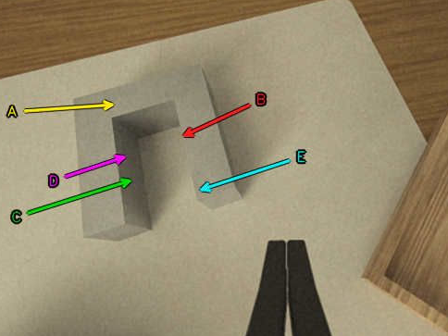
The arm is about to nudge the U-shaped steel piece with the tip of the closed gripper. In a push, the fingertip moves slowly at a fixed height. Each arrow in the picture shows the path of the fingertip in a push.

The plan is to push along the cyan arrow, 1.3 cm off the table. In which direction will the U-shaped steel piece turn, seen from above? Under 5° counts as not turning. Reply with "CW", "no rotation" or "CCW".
CW
